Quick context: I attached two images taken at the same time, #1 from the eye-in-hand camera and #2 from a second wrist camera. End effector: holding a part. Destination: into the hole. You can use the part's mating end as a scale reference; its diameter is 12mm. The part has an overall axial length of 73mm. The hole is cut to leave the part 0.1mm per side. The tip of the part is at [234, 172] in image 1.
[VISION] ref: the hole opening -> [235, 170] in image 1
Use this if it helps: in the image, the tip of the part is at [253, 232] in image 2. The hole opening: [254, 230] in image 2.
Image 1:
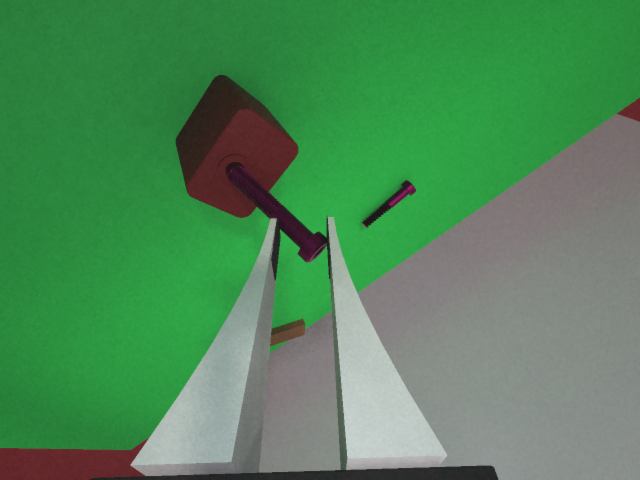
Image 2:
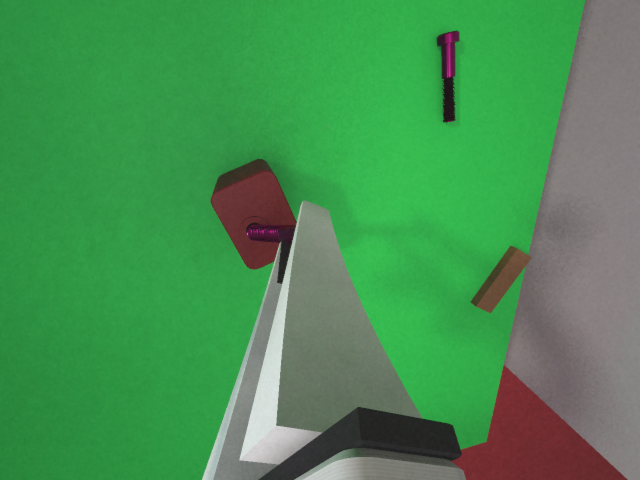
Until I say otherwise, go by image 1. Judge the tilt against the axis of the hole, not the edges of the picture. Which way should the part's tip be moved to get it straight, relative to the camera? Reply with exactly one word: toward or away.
away
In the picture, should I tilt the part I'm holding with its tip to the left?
No
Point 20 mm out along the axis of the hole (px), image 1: [242, 187]
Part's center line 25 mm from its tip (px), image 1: [262, 198]
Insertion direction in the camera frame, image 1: [-0.41, -0.63, 0.66]
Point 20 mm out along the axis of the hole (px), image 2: [256, 240]
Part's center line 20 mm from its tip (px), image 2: [269, 233]
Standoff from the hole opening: 3.1 mm
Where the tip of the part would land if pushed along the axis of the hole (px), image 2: [253, 231]
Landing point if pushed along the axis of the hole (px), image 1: [233, 170]
